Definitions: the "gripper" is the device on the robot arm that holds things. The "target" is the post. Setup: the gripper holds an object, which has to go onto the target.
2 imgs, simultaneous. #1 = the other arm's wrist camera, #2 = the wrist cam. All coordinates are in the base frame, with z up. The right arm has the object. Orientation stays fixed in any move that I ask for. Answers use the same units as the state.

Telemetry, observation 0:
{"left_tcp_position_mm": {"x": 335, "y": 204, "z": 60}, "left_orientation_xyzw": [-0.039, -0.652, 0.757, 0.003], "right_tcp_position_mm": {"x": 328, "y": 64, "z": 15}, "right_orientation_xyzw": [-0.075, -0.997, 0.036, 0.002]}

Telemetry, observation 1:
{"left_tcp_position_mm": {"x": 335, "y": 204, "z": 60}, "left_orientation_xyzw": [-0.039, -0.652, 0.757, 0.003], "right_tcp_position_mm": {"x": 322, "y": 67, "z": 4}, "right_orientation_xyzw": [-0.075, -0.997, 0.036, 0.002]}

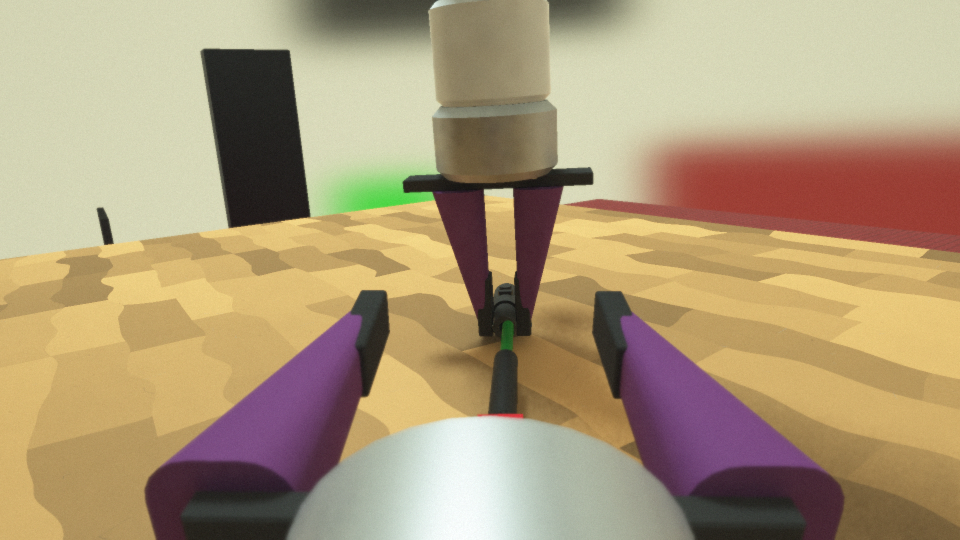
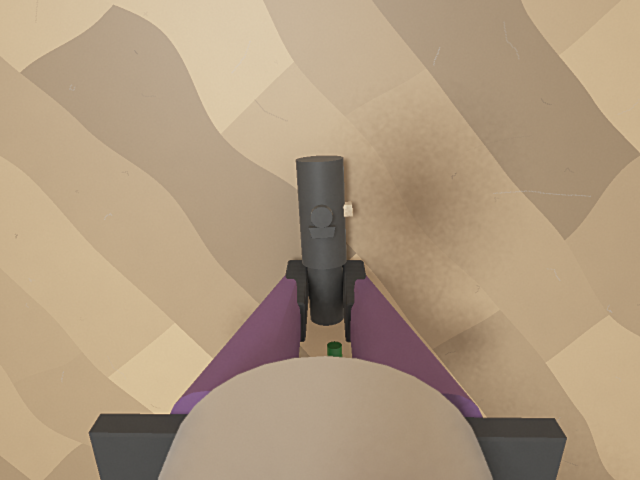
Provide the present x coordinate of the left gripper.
335 mm
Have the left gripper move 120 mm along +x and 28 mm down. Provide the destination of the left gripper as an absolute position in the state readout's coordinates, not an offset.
{"x": 455, "y": 204, "z": 32}
